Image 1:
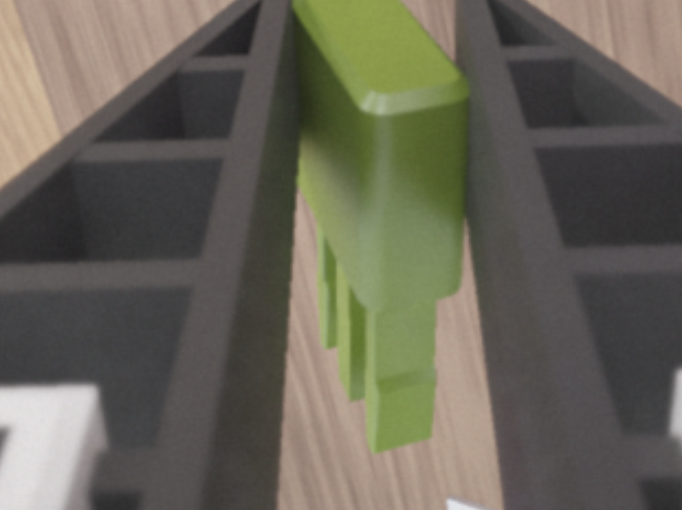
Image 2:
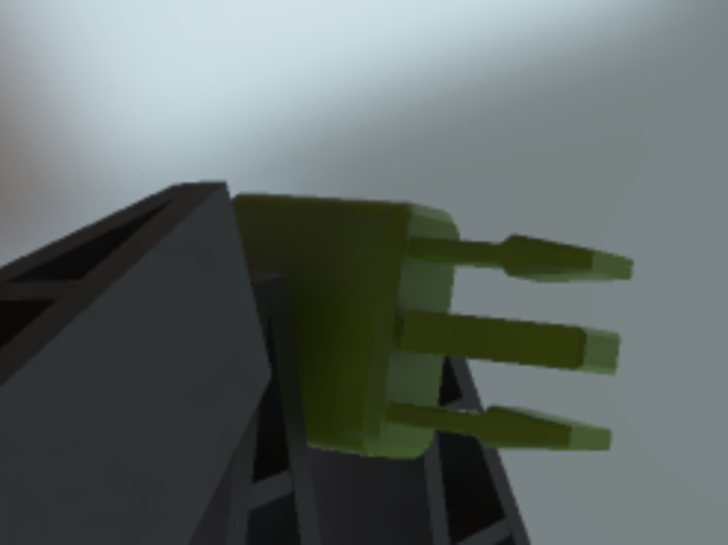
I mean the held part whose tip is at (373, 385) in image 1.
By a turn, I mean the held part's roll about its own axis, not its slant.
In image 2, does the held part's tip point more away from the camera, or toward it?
toward
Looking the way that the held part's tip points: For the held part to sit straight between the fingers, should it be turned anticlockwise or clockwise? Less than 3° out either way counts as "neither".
clockwise
